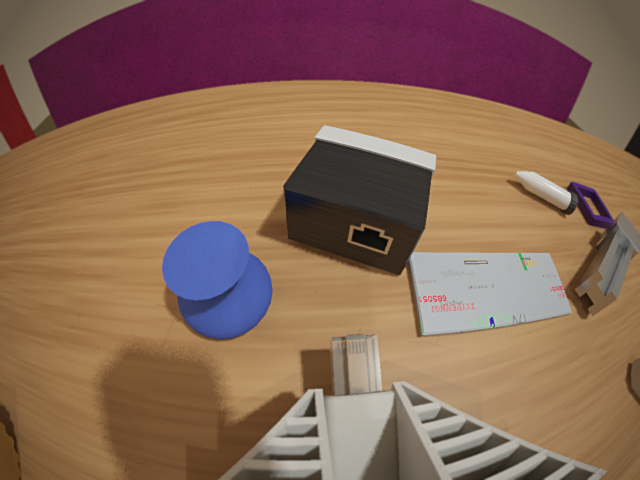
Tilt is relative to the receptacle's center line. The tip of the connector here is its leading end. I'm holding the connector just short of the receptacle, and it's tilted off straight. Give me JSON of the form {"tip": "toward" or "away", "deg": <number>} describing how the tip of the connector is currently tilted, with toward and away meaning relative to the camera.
{"tip": "toward", "deg": 7}
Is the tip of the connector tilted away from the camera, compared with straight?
No
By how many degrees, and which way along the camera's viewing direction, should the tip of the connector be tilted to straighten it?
7° away from the camera
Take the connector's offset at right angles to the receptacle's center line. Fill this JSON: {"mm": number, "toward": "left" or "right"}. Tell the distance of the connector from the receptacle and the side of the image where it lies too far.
{"mm": 4.6, "toward": "right"}
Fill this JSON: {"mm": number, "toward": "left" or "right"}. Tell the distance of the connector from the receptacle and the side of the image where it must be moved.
{"mm": 4.6, "toward": "left"}
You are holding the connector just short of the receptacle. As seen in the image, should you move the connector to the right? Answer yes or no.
No
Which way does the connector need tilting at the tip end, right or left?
Right
